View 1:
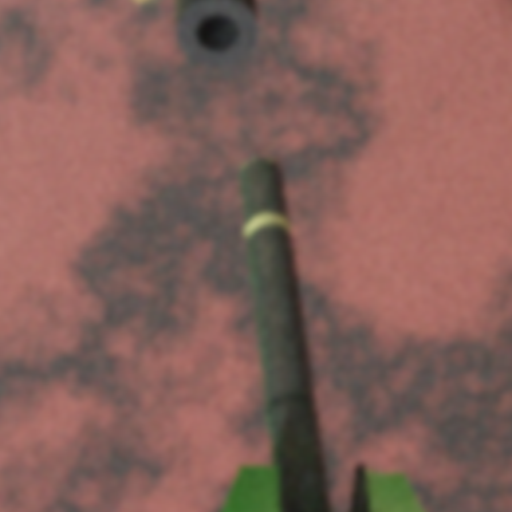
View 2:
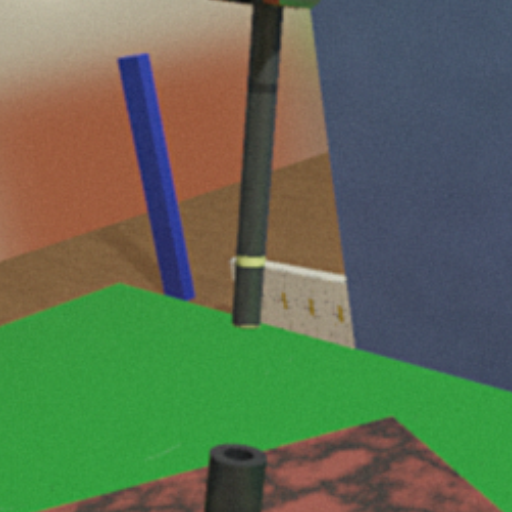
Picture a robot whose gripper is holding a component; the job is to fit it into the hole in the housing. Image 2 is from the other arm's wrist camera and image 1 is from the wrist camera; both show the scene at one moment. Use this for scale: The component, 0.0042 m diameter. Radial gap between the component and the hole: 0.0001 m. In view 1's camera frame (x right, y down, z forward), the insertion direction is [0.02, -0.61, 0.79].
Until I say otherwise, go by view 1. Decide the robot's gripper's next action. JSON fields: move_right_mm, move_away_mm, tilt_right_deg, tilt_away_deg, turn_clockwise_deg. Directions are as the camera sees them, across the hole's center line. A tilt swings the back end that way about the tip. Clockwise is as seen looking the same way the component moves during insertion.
{"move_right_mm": -3.6, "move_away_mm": -4.9, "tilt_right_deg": -2, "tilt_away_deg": 0, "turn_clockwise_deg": 0}
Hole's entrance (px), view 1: x=217, y=33
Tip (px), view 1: x=260, y=173
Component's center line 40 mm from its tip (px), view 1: x=300, y=480
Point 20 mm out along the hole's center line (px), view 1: x=221, y=150
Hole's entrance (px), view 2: x=238, y=454
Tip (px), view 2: x=245, y=325
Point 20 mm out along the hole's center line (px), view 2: x=253, y=319
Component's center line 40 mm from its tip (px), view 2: x=266, y=31
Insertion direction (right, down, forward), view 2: [-0.07, 0.95, 0.30]
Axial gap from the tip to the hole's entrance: 17.5 mm
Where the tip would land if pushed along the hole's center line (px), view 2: x=233, y=438
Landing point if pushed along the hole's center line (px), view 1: x=254, y=71
